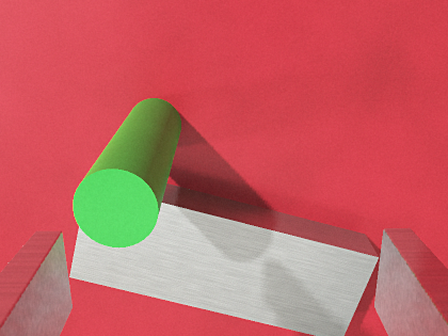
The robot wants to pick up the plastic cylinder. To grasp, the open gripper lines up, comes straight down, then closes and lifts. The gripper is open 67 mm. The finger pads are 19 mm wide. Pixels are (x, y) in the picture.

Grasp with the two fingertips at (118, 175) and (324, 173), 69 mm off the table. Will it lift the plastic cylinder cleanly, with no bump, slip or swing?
No.
